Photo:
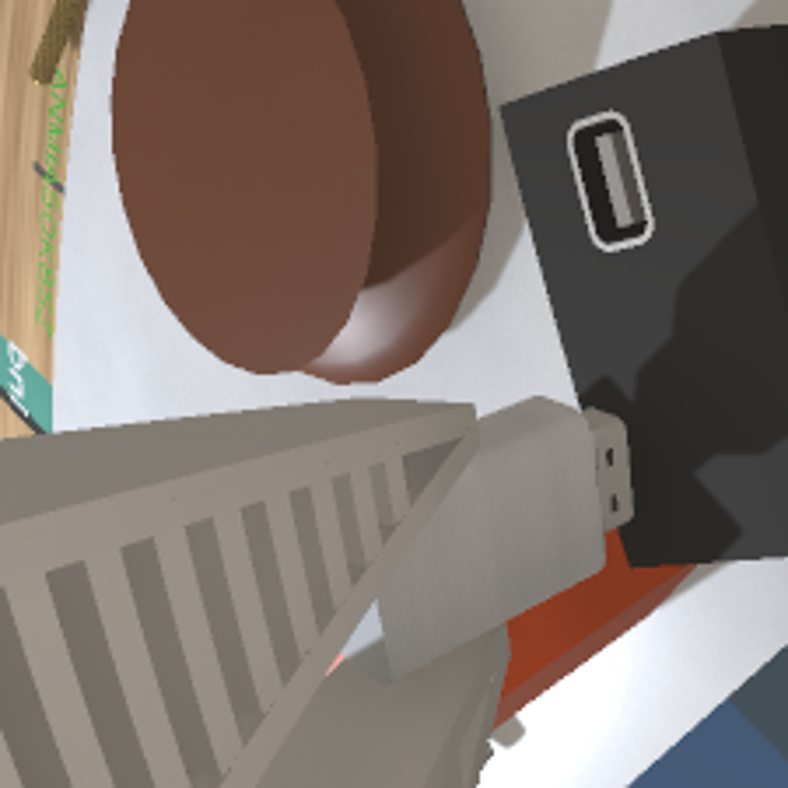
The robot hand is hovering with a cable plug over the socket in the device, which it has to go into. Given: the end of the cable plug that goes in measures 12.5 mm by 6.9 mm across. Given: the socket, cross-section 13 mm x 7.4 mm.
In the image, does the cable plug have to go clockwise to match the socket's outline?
No.
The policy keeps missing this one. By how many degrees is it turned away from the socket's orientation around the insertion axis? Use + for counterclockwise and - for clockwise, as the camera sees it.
-18°
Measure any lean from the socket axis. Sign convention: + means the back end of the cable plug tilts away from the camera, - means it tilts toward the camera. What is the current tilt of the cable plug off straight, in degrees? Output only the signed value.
+10
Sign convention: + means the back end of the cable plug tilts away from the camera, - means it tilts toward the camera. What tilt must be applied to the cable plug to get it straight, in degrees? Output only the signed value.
-10
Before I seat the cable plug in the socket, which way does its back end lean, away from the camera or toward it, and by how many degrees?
Away from the camera, by 10 degrees.
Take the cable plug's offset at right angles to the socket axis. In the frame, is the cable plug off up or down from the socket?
down
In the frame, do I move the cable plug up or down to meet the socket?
up
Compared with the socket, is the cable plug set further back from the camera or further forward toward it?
Further back
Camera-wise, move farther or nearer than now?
Nearer
